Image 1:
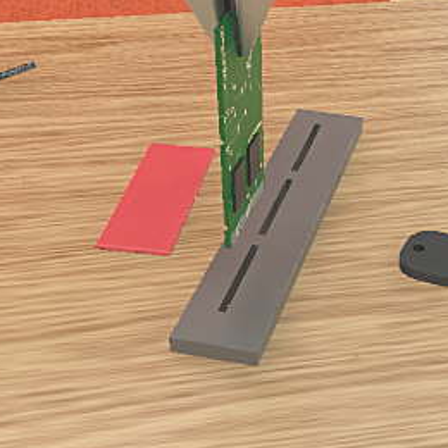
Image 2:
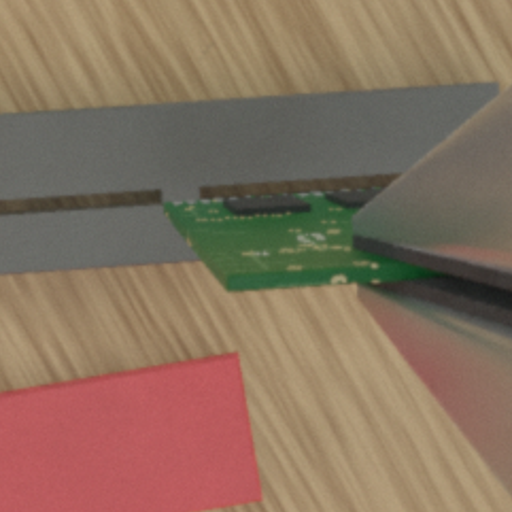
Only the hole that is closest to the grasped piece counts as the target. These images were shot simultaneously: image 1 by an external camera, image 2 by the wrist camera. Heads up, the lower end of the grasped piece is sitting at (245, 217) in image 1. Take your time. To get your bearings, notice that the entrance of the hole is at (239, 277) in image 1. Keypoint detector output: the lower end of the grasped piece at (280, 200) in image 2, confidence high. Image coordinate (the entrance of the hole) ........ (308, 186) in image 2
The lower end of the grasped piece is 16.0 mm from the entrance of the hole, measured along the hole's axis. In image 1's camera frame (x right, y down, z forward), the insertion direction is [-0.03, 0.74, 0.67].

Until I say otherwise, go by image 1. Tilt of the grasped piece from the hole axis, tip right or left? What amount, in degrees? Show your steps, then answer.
Tip at (245, 217)
30 mm back along its center line: (242, 122)
If it were straight, that would be at (242, 122)
The difference has a component of 0.2 px right
At about 3.71 px/mm, that's 0.2 / 3.71 = 0.1 mm
Its back end leans asin(0.1 / 30) = 0° that way
=> 0 degrees
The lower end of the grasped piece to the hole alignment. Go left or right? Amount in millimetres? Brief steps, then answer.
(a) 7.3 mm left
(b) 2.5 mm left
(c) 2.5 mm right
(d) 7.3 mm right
Tip at (245, 217), hole at (239, 277)
Gap along the axis ≈ 16.0 mm
Pushed straight in, it lands at (247, 262)
Its miss has a component of 8.4 px right
Scale that way ≈ 3.37 px/mm
Offset = 8.4 / 3.37 = 2.5 mm
=> b
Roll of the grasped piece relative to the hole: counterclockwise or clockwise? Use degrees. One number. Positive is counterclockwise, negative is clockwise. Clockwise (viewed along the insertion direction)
0
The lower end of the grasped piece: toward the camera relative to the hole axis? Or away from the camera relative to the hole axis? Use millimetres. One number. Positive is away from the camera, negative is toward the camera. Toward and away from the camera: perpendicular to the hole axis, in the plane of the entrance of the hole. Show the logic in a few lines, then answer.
Image 1: tip at (245, 217), hole at (239, 277)
Image 2: tip at (280, 200), hole at (308, 186)
Let g be the gap along the axis, d the offset away from image 1's camera, and s the offset to the right in image 1
s ≈ 2.5 mm
In image 1 it looks 17.2 mm out along the axis: 0.81 g + 0.58 d = 17.2
In image 2 it looks -3.0 mm out along the axis: 0.23 g - 0.69 d - 0.69 s = -3.0
Solving: g = 16.1 mm, d = 7.2 mm
=> 7.2
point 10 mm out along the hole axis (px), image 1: (238, 248)
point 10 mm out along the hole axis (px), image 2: (323, 193)
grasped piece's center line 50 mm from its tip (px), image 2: (375, 251)
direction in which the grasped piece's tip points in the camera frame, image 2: [-0.02, 0.03, 1.00]
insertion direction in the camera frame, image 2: [-0.02, 0.03, 1.00]
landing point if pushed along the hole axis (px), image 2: (260, 189)
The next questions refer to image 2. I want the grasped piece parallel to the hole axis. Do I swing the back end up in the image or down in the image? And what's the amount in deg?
0 degrees
